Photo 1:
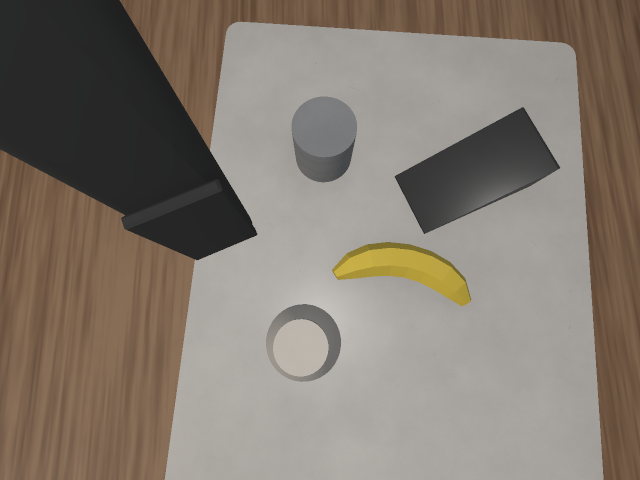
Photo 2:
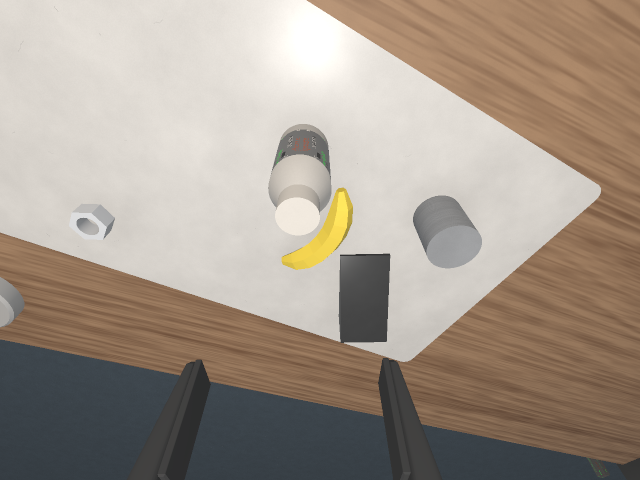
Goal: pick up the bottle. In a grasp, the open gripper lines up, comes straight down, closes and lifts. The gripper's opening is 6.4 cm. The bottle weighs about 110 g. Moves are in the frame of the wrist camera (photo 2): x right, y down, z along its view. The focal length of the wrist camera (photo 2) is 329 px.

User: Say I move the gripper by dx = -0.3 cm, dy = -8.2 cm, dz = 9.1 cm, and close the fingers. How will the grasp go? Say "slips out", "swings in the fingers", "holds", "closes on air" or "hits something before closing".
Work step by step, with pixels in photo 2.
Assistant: Open fingertips: (251, 188) and (350, 187)
Their height above the table: 9.7 cm
Way in: clear.
The fingers overlap it by 1.8 cm from their tips.
Width at the pads: 2.6 cm
Once gripped, the pads press on it about 15° from head-on.
Weight: about 110 g
Center of mass: (301, 172), 0.9 cm horizontally from the middle of where it's gripped
The pads can hold that.
Answer: holds

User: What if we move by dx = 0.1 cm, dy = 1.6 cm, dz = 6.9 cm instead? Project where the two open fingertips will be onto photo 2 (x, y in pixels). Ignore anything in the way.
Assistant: (248, 351) and (359, 350)

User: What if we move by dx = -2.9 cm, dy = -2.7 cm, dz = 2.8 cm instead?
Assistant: (163, 286) and (304, 285)
